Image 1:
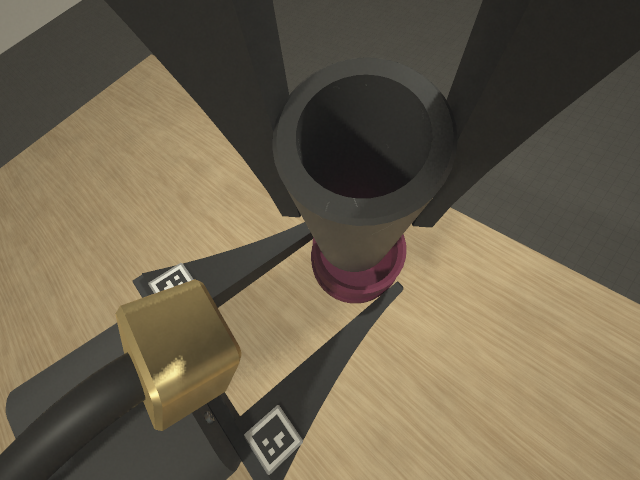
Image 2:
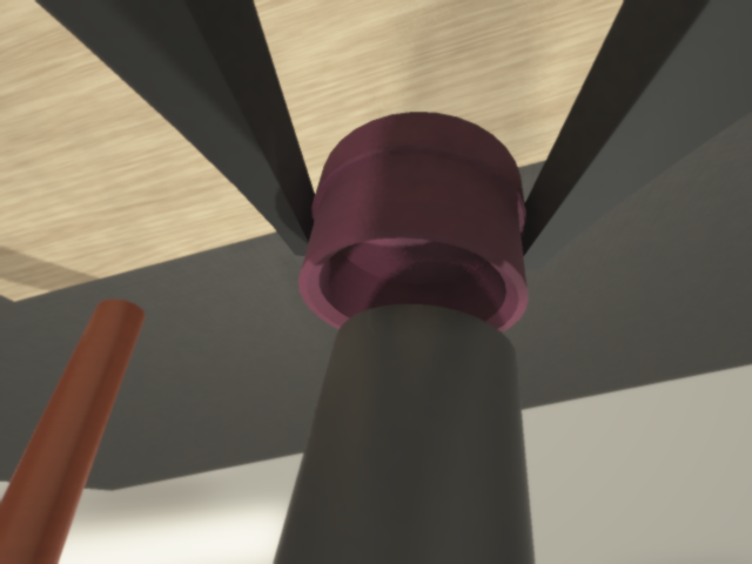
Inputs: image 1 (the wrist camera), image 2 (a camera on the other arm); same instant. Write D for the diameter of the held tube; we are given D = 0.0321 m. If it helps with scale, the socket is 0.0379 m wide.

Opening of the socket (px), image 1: [359, 246]
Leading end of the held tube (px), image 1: [353, 235]
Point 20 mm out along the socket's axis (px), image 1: [363, 232]
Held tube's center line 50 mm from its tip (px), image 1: [357, 199]
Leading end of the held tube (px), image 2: [422, 357]
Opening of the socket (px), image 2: [408, 304]
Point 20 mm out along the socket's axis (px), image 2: [400, 404]
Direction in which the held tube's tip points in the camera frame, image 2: [0.17, -0.76, 0.63]
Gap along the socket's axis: 11.7 mm
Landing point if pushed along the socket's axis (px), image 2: [425, 301]
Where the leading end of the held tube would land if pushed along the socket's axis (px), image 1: [351, 243]
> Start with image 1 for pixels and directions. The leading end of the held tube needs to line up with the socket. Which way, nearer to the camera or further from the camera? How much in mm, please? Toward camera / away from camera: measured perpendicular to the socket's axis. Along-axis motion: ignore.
Nearer, 0.3 mm
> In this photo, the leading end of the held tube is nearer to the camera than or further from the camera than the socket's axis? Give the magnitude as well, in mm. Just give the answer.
Further, 0.3 mm
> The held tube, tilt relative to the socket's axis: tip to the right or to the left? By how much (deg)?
Right, 2°
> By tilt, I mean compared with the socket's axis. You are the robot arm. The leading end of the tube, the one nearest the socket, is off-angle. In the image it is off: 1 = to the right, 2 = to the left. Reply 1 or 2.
1
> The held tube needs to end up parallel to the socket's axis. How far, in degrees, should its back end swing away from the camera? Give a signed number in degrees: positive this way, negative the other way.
+7
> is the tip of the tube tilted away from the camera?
yes
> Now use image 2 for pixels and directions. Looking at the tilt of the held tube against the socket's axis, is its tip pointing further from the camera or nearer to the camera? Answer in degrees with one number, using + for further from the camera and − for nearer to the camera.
+7
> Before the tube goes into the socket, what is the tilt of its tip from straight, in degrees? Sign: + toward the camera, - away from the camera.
-7°
